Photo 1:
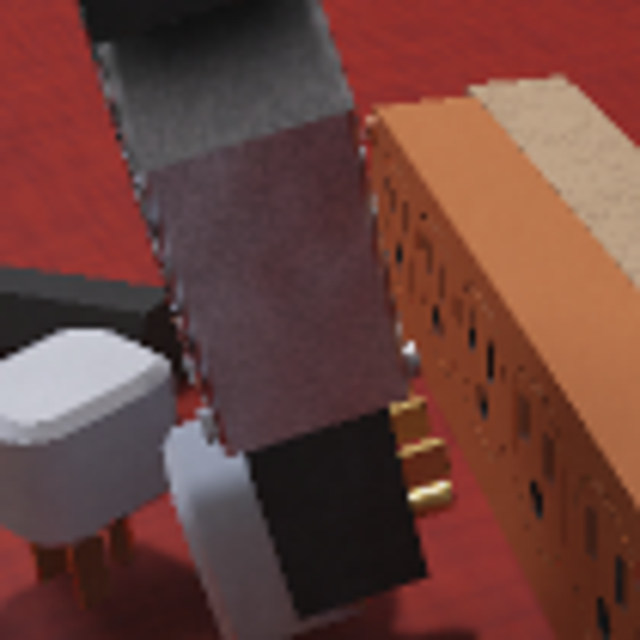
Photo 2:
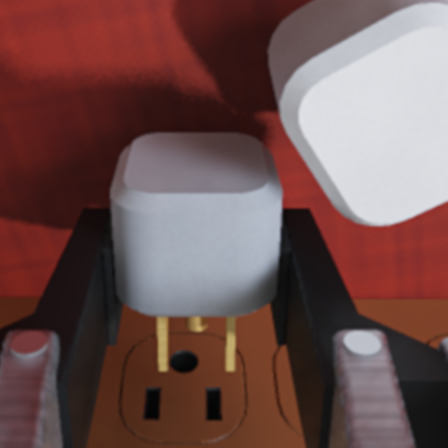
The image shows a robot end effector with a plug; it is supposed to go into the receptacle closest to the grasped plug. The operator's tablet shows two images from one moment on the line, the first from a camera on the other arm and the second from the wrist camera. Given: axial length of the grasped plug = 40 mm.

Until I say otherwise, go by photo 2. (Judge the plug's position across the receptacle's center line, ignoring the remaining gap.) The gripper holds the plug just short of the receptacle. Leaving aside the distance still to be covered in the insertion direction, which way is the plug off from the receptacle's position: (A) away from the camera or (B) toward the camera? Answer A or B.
B
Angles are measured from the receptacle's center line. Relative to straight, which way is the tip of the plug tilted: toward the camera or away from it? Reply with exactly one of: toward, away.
toward
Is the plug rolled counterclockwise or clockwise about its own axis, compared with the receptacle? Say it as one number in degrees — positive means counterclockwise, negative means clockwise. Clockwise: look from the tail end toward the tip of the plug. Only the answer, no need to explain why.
0
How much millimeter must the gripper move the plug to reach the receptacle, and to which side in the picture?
2.8 mm to the left
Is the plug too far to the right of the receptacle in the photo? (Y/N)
Y
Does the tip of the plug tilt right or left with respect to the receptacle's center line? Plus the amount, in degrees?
0°
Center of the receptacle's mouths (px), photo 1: (536, 467)
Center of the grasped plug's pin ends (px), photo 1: (444, 462)
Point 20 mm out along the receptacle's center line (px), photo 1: (410, 488)
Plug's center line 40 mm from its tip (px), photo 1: (195, 544)
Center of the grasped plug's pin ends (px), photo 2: (196, 344)
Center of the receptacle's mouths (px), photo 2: (183, 383)
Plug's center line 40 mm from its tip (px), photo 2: (196, 161)
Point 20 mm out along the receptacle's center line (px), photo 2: (182, 315)
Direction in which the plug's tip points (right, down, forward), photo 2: [0.00, 0.92, 0.39]
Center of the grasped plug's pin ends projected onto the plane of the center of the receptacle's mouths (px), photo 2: (196, 390)
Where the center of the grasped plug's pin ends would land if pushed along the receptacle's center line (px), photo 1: (531, 448)
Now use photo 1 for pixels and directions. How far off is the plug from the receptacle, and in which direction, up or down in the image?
3.1 mm up
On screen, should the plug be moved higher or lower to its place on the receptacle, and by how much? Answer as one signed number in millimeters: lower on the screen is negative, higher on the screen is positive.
-3.1 mm
